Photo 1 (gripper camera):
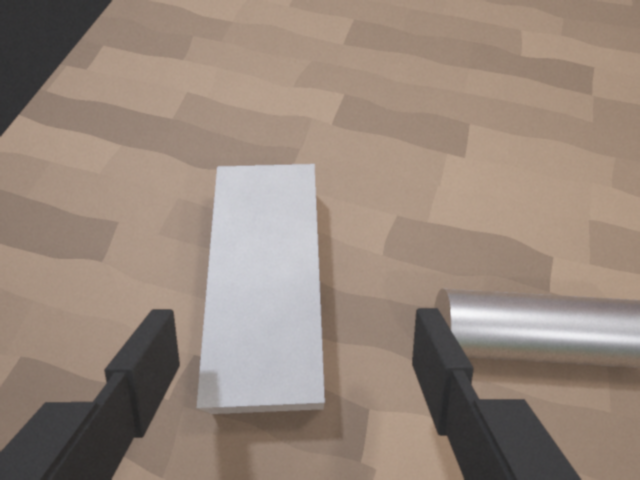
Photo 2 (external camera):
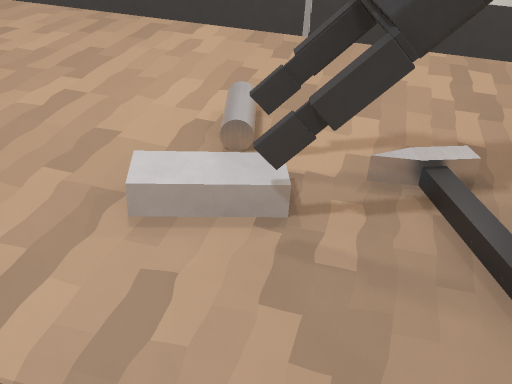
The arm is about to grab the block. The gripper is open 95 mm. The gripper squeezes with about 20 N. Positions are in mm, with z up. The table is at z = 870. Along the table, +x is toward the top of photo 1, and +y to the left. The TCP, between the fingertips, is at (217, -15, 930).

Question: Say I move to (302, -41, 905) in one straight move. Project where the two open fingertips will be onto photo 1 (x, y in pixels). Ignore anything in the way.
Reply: (262, 195) and (436, 194)

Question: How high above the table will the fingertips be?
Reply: 35 mm

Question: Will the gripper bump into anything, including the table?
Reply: Yes

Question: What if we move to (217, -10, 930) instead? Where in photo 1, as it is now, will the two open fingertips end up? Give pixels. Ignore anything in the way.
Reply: (165, 338) and (401, 337)

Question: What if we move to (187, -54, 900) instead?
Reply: (276, 423) and (495, 421)
